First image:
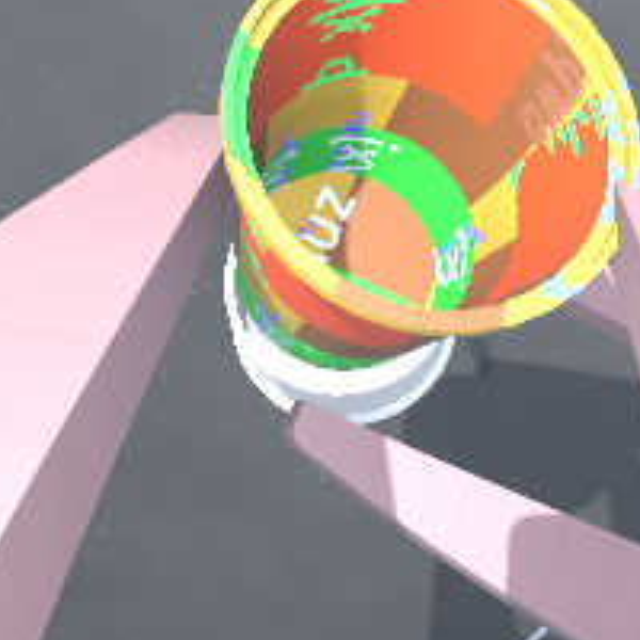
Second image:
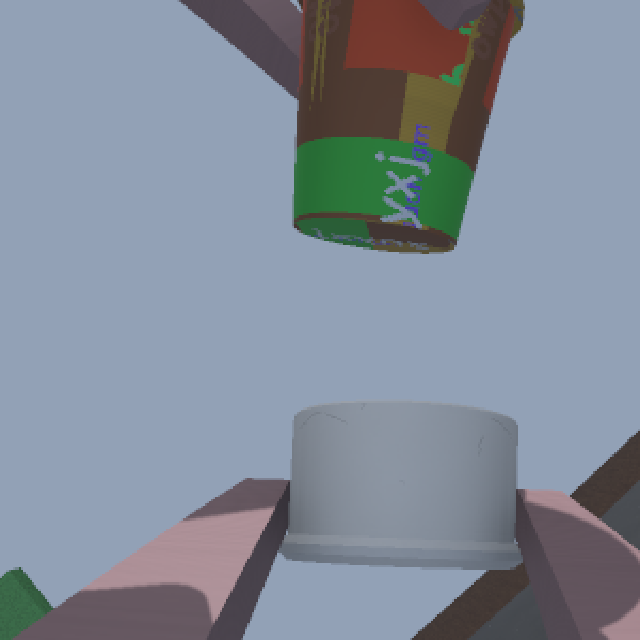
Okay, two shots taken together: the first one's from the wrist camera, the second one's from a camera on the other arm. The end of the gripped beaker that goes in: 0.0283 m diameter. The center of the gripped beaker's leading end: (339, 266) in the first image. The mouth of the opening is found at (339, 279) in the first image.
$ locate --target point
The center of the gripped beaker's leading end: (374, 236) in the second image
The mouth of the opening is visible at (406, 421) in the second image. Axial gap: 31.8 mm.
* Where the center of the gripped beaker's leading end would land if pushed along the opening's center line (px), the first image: (347, 326)
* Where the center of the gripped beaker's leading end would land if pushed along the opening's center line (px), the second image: (365, 415)
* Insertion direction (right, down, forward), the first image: [-0.04, 0.36, 0.93]
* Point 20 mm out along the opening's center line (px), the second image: (410, 308)
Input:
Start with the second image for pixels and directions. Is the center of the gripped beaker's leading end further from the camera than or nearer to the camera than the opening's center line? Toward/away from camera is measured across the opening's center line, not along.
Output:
Nearer
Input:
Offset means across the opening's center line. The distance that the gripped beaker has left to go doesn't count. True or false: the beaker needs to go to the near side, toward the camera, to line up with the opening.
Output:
False
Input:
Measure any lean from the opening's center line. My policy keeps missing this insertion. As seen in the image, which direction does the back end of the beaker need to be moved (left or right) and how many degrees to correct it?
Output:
Left, 5 degrees
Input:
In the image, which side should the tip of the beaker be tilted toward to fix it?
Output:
Right
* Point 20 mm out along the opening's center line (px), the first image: (334, 240)
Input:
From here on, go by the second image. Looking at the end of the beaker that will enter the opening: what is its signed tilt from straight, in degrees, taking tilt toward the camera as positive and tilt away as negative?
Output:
-13°
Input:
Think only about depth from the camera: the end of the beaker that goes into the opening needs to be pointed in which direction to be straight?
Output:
Toward the camera
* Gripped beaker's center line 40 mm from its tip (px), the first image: (421, 147)
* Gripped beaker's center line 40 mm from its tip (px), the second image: (405, 32)
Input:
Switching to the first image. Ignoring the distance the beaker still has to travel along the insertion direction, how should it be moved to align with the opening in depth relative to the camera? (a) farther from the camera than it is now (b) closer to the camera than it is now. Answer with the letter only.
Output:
a
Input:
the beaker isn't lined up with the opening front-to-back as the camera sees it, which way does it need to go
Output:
back, away from the camera
